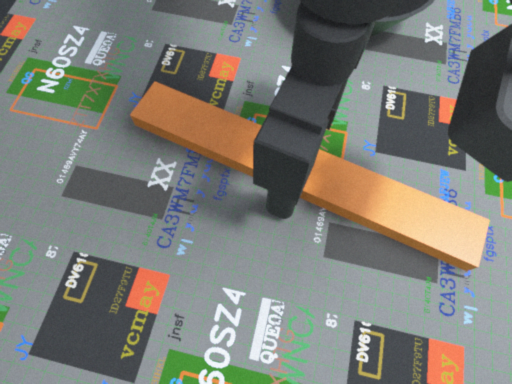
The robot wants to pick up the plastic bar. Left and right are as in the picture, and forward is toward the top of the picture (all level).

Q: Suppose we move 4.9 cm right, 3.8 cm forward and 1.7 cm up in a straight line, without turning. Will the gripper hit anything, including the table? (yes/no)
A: yes
